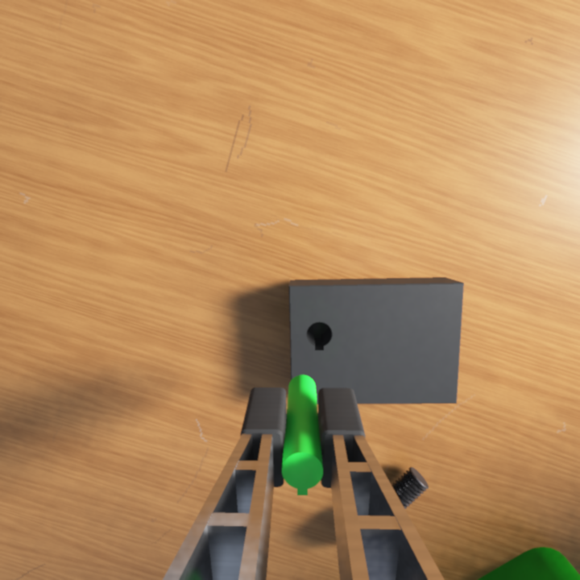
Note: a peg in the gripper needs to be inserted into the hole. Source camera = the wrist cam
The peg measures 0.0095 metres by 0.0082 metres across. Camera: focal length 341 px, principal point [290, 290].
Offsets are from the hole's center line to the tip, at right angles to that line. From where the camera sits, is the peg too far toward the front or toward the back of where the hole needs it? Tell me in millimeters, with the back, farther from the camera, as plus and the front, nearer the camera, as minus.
+10.0 mm
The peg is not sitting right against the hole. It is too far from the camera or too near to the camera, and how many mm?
Too far from the camera, by 10.0 mm.
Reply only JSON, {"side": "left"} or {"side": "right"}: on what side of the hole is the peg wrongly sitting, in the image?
{"side": "left"}
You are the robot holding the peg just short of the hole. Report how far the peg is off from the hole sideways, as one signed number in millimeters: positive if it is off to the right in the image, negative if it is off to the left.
-7.2 mm
